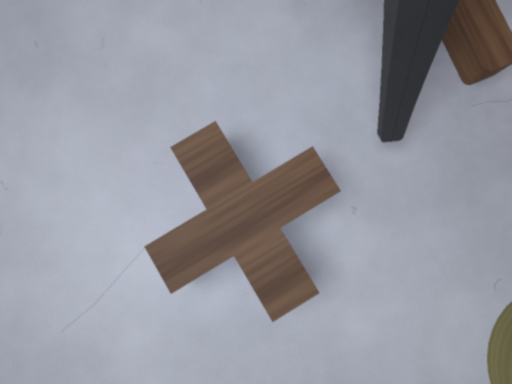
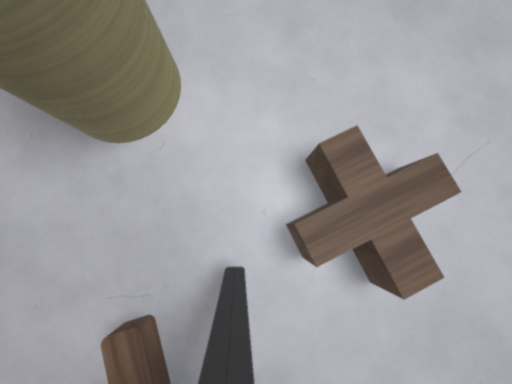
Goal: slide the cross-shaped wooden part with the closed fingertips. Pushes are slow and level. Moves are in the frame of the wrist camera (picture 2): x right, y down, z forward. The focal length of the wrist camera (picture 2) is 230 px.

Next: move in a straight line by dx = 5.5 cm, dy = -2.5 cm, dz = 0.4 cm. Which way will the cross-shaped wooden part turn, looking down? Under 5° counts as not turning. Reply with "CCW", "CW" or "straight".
straight

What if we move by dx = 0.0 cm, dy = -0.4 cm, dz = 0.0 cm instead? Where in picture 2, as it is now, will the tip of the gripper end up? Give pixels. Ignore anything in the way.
(235, 262)

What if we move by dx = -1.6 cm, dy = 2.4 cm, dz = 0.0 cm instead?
(206, 312)

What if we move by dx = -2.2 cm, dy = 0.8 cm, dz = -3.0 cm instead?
(177, 311)

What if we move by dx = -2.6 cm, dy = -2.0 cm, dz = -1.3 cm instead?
(180, 239)

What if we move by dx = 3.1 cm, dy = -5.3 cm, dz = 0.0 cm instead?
(290, 175)

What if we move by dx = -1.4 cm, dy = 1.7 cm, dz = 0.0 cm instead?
(210, 298)
